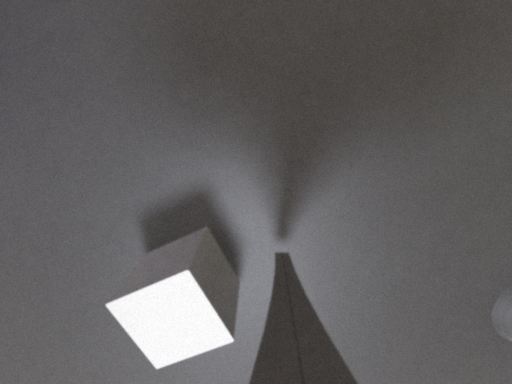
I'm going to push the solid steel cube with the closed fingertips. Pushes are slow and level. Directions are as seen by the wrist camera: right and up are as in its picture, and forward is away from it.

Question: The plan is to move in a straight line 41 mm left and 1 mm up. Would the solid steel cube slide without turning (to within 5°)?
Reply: No.
